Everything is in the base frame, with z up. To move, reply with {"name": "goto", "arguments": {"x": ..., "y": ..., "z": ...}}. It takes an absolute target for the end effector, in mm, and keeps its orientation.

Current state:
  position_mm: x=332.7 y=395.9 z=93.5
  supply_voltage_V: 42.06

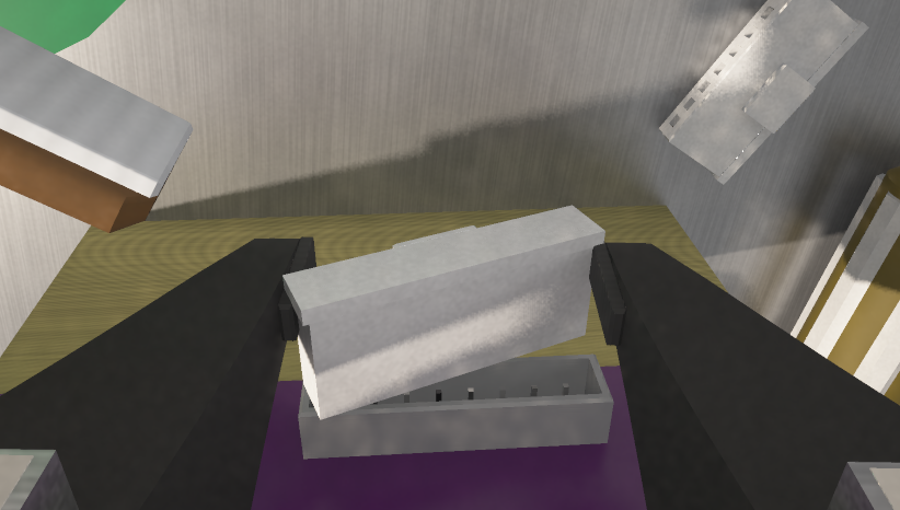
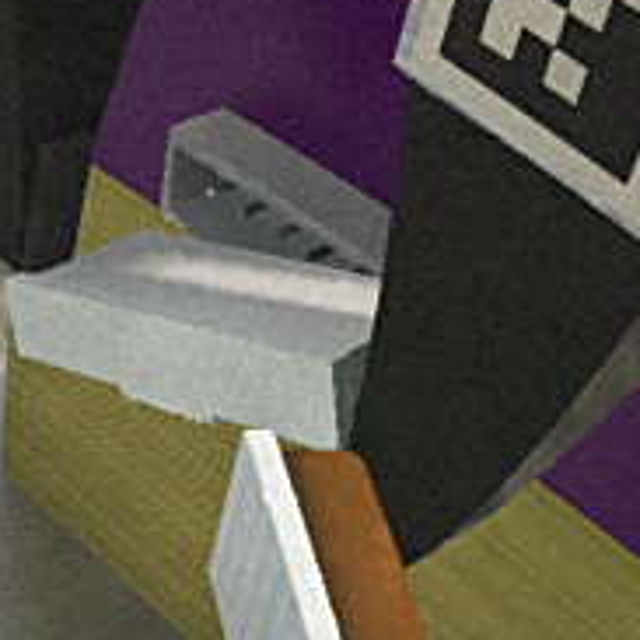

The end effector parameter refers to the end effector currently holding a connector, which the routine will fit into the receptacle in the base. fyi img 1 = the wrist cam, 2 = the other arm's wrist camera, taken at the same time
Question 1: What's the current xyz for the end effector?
x=332.7 y=395.9 z=93.5
